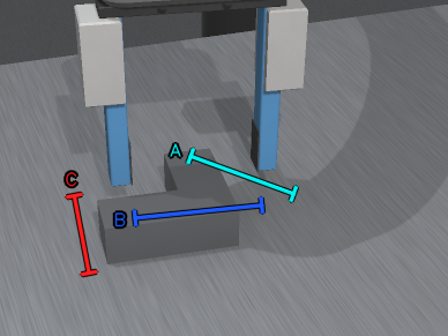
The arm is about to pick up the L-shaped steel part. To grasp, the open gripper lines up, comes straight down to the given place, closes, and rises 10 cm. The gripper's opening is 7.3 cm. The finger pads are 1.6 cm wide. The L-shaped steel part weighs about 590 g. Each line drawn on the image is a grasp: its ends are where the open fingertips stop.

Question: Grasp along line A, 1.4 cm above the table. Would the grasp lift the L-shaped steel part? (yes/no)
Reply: no
